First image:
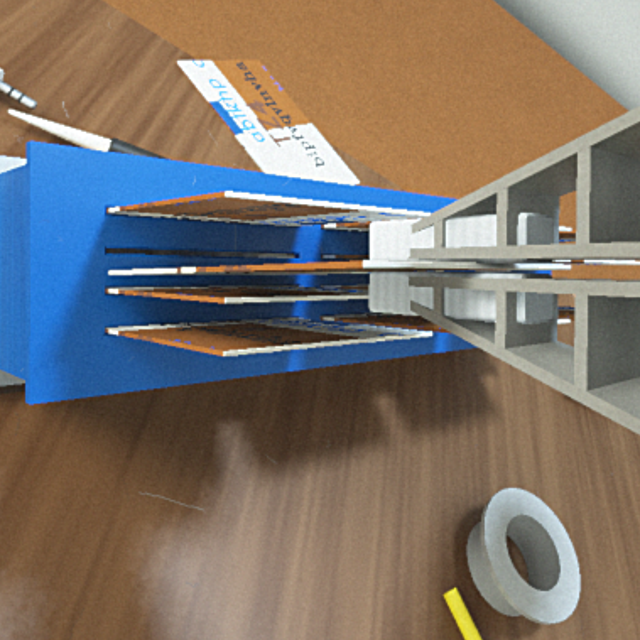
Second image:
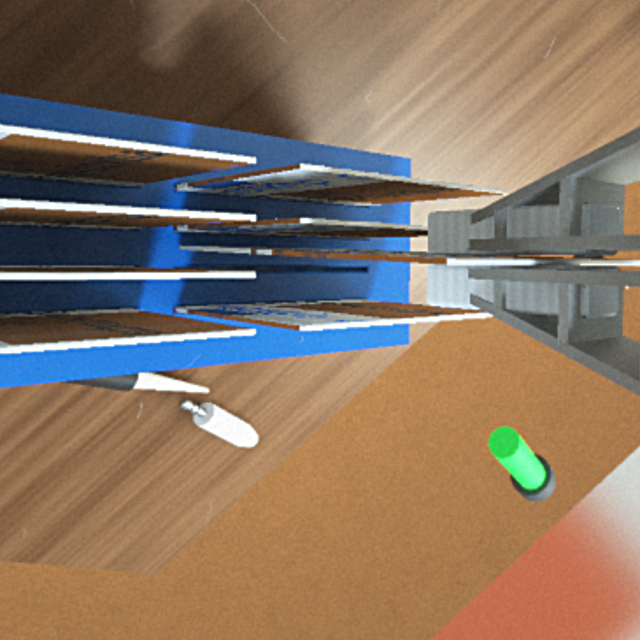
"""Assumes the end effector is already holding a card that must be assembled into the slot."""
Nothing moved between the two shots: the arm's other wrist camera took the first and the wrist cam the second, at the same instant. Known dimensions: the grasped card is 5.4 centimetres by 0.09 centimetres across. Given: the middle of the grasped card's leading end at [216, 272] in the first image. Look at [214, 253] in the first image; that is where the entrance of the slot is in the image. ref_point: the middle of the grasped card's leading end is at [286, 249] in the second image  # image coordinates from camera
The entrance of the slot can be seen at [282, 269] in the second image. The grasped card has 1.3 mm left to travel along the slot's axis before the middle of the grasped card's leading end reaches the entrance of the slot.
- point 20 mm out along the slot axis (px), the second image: [327, 270]
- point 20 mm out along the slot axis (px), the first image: [257, 253]
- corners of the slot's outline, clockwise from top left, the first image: [111, 247], [297, 253], [297, 258], [111, 253]
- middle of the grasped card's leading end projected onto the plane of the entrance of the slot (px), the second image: [283, 249]
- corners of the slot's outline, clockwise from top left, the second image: [179, 266], [365, 266], [365, 271], [179, 272]
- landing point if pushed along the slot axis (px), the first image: [213, 272]
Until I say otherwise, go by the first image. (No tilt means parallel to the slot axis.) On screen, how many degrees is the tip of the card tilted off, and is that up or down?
2°, down
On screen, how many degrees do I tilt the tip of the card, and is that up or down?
2°, up
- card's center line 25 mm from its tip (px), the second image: [344, 252]
